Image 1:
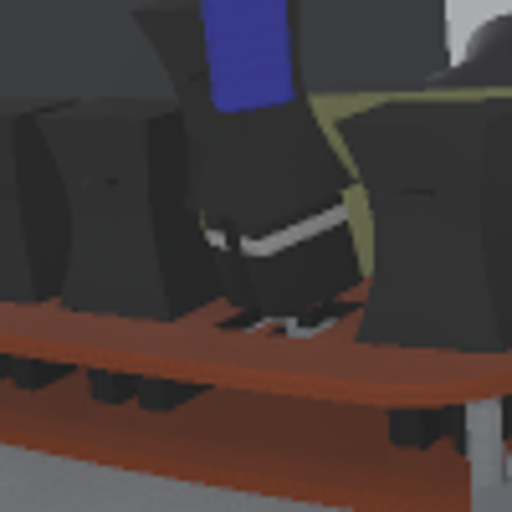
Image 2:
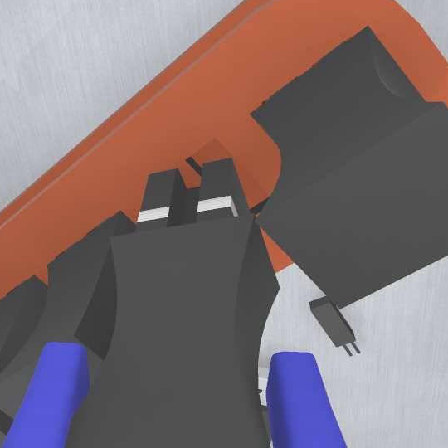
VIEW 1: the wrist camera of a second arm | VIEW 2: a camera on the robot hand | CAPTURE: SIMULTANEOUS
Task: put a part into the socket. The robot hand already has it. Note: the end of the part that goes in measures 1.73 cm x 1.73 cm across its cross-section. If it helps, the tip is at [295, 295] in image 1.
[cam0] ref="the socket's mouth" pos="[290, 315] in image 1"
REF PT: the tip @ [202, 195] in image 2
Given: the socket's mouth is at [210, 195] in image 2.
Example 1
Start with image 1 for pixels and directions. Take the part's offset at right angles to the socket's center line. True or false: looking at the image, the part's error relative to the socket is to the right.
True
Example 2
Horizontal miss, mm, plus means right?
1.3 mm
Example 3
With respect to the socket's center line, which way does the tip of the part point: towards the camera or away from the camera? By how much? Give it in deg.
2° away
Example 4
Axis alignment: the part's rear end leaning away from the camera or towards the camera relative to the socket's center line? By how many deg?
2° towards
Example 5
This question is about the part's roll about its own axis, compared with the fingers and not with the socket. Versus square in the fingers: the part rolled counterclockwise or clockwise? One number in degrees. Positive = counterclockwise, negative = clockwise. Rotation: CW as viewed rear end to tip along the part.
20
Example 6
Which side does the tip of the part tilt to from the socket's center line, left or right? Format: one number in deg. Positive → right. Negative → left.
9
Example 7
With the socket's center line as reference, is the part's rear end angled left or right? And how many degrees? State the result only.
9° left
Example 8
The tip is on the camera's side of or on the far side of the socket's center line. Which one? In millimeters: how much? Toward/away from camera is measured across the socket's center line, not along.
1.8 mm to the far side
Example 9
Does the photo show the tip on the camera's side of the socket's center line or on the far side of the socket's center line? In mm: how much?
1.8 mm to the far side
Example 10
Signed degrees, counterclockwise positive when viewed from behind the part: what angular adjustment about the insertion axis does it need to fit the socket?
+25
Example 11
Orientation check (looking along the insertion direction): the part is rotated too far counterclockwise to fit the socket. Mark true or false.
False
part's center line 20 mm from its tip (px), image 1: [265, 186]
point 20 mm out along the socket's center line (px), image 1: [278, 201]
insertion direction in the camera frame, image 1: [0.10, 0.99, 0.02]
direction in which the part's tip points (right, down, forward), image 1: [0.25, 0.97, 0.06]
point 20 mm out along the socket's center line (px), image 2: [204, 256]
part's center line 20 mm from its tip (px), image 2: [194, 271]
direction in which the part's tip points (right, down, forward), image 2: [0.13, -0.59, 0.80]
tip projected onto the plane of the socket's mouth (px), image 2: [203, 188]
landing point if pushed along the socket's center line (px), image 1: [297, 311]
